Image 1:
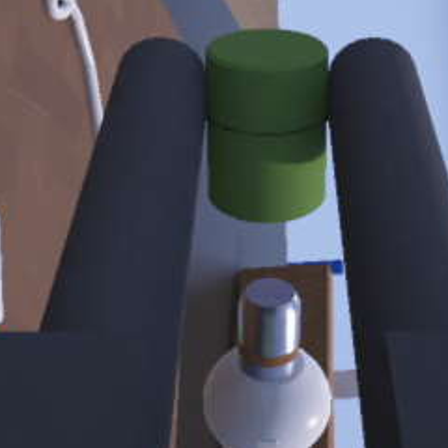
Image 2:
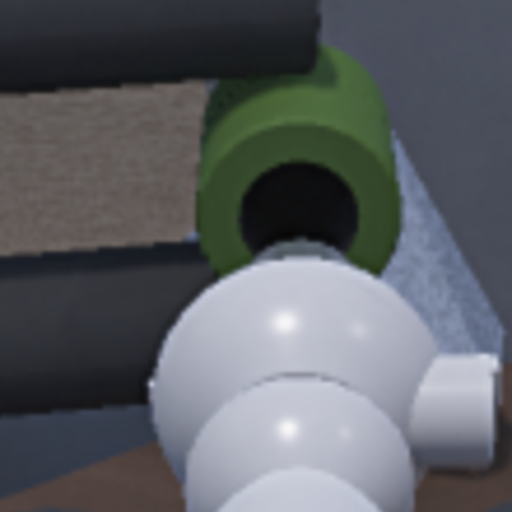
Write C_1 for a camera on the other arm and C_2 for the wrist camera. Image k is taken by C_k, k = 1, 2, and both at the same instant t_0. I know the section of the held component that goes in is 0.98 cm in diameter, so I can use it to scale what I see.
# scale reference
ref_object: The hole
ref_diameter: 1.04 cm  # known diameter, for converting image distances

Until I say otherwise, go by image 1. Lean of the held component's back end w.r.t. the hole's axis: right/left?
Left
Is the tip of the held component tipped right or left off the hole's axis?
Right
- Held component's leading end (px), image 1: (270, 292)
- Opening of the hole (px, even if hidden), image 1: (266, 194)
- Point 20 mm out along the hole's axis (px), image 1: (266, 307)
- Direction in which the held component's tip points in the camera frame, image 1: [0.03, -0.96, -0.27]
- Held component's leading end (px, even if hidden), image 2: (300, 288)
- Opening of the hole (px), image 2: (298, 218)
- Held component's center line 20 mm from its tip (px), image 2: (300, 401)
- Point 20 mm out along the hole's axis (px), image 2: (302, 308)
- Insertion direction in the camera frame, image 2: [0.01, -0.46, 0.89]
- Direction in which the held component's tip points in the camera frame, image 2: [0.02, -0.48, 0.88]
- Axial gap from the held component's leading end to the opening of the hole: 17.1 mm
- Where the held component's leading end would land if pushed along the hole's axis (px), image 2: (298, 213)
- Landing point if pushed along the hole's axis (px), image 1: (270, 194)
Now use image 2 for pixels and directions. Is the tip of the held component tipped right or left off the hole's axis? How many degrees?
1° right
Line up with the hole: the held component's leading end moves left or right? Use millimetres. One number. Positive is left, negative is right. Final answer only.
0.0
